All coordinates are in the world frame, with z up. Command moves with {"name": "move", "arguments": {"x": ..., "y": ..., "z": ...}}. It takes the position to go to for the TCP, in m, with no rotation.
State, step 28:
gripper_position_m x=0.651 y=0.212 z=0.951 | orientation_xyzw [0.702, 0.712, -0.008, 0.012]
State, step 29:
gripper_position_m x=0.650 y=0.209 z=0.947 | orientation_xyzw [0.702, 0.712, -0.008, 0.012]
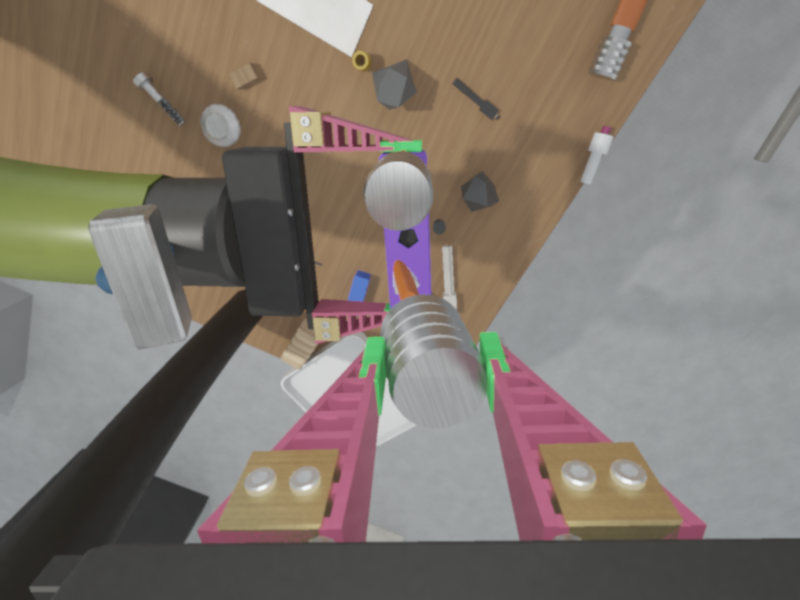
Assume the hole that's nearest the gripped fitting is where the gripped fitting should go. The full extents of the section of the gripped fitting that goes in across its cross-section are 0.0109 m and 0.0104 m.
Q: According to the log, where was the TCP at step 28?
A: x=0.651 y=0.212 z=0.951

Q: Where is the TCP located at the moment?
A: x=0.650 y=0.209 z=0.947

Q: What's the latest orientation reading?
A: [0.702, 0.712, -0.008, 0.012]

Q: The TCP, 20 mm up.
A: {"name": "move", "arguments": {"x": 0.650, "y": 0.209, "z": 0.967}}
